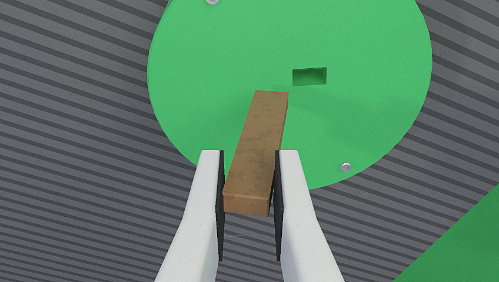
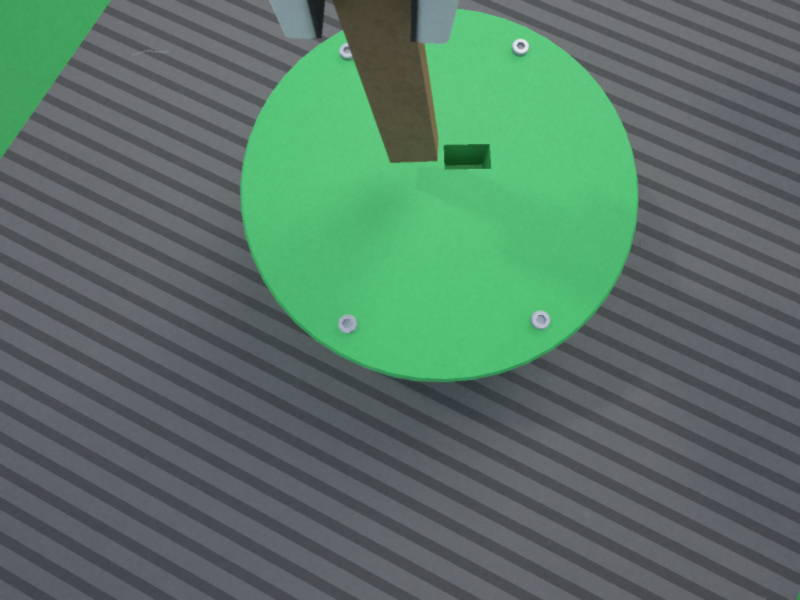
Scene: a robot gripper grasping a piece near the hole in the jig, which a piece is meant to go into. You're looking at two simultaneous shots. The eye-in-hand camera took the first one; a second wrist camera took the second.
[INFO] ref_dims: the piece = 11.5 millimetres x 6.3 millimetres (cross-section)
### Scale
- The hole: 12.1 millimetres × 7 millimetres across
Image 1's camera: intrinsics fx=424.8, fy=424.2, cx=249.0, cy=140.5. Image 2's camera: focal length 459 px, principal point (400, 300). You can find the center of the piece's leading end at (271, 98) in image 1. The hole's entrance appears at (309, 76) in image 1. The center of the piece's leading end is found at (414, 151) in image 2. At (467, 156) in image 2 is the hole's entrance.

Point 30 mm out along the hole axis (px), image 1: (320, 125)
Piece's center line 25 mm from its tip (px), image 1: (262, 138)
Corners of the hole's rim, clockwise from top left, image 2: (443, 144), (489, 143), (491, 168), (444, 169)
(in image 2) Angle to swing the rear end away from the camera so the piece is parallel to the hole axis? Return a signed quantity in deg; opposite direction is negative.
-2
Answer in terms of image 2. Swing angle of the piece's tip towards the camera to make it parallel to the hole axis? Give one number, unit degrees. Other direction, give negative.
-2
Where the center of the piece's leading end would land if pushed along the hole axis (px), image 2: (413, 167)
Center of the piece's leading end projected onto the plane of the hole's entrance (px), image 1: (270, 86)
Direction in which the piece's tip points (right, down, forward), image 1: [0.16, -0.56, 0.82]
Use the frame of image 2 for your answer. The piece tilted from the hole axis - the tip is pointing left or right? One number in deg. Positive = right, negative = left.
+10
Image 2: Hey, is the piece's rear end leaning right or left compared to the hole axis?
Left
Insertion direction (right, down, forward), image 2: [0.01, 0.18, 0.98]
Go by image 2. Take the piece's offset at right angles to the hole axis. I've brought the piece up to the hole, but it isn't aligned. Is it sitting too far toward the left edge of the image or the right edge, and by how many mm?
The left edge, 13 mm
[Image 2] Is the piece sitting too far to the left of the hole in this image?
Yes
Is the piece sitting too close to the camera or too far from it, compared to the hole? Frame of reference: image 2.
Too close
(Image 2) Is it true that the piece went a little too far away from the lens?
No
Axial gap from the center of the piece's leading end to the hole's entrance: 9 mm
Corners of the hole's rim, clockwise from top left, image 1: (292, 69), (326, 67), (326, 84), (292, 86)
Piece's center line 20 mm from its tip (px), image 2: (401, 96)
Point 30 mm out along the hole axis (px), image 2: (487, 82)
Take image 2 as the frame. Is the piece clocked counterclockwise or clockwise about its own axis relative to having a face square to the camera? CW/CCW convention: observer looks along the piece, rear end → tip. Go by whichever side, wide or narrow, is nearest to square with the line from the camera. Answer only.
Clockwise
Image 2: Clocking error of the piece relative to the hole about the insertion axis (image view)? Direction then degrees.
CW 4 deg
